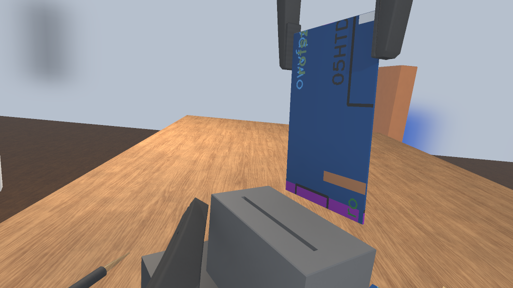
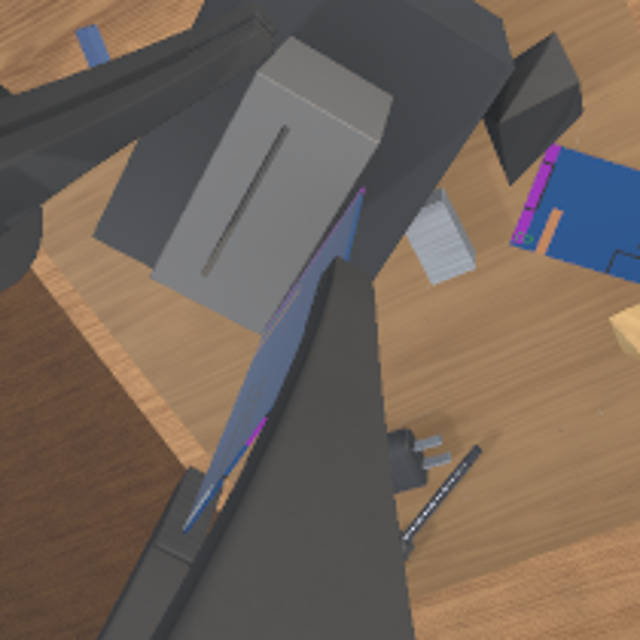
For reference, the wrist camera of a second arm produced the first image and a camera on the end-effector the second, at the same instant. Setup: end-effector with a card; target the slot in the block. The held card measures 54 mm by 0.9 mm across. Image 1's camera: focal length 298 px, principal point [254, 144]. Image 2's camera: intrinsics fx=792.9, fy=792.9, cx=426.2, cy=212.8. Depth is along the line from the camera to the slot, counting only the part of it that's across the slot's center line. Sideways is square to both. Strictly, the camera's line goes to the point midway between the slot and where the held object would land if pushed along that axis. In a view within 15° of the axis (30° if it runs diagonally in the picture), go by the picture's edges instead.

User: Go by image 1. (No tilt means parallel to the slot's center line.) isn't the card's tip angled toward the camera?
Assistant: yes
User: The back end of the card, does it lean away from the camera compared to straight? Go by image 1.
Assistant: Yes
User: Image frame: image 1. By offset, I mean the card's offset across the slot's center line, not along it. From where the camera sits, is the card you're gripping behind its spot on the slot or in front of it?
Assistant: Behind
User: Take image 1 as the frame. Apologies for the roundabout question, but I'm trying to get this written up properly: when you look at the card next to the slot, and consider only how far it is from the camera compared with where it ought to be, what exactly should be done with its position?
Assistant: Move it closer to the camera
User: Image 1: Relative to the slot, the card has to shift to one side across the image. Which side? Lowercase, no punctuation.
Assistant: left
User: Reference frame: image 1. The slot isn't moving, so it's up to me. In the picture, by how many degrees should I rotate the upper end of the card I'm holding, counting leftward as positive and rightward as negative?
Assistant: -4°
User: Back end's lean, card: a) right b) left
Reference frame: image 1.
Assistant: b
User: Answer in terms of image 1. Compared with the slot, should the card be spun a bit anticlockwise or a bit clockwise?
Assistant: anticlockwise
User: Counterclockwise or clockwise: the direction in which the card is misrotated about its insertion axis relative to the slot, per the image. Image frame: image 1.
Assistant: clockwise
